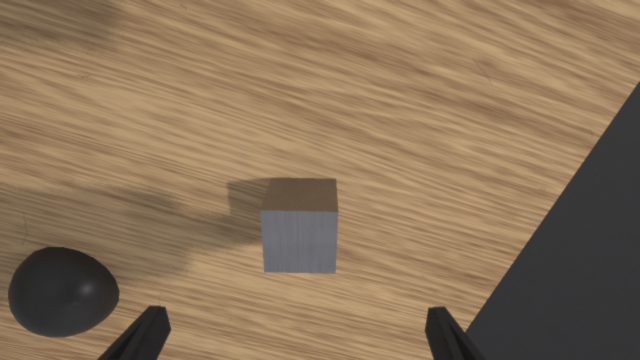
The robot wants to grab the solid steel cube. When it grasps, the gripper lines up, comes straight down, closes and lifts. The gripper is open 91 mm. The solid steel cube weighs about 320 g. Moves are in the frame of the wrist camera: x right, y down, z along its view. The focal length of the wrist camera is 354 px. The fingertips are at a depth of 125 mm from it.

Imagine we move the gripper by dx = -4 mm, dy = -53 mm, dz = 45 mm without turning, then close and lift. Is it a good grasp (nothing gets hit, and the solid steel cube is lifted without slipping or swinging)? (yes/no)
no
